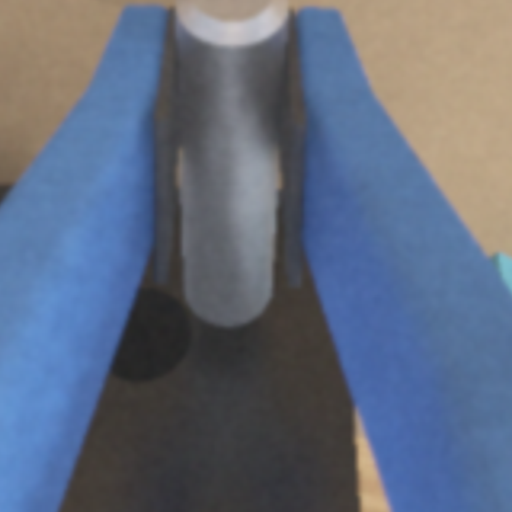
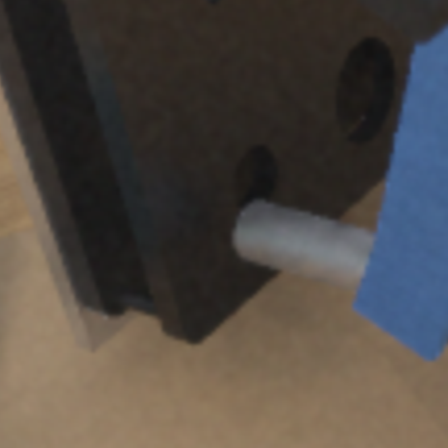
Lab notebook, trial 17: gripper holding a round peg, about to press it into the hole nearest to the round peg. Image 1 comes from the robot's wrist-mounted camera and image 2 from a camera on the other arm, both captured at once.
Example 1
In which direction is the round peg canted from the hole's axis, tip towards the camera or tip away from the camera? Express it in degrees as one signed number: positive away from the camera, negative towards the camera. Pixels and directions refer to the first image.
0

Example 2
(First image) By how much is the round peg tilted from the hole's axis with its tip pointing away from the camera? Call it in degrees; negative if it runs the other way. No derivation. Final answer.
0

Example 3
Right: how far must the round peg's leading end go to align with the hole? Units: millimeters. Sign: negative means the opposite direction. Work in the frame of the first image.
-14.0

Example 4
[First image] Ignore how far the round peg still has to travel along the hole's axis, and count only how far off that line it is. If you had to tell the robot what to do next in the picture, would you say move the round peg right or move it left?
I'd say move it left.

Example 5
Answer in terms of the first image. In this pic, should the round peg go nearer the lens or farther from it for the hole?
Nearer

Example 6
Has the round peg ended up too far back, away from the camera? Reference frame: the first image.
Yes
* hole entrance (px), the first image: (140, 333)
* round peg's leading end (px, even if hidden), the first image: (227, 291)
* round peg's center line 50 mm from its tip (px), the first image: (230, 92)
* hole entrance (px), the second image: (255, 179)
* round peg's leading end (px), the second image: (247, 228)
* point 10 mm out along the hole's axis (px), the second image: (290, 188)
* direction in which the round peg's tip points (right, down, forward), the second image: [-0.88, -0.27, 0.39]
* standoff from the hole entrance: 7.4 mm
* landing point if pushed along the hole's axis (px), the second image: (221, 221)
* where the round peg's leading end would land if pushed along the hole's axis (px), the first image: (227, 315)

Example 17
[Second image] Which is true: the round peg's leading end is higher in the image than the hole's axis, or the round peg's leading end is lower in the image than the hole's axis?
lower
